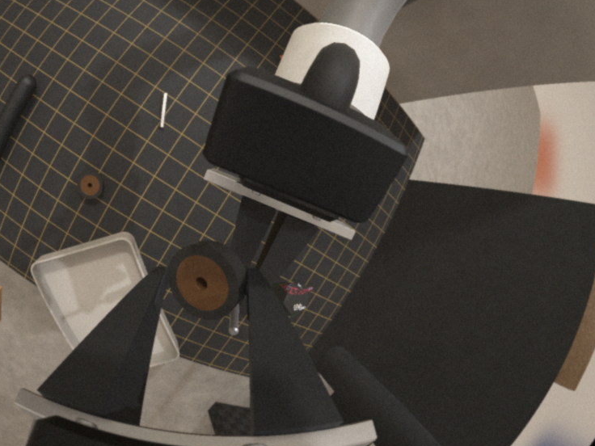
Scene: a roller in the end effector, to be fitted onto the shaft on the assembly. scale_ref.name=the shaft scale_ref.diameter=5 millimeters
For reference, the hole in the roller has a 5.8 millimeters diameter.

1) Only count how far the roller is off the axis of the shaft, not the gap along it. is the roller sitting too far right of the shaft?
no
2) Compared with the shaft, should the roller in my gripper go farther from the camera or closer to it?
It should go farther from the camera.
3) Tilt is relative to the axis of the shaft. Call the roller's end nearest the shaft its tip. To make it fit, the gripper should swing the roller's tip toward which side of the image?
Left
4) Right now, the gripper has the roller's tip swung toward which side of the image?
Right
